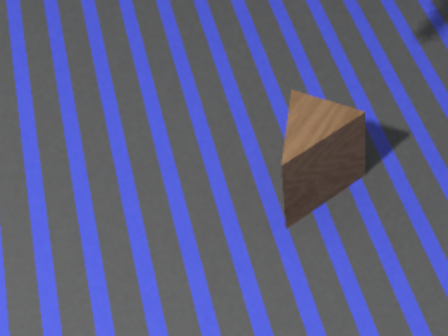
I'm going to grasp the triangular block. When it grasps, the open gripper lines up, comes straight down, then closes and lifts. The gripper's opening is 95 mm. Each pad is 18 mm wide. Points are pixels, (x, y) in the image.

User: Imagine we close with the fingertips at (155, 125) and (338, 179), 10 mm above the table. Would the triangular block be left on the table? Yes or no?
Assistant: Yes
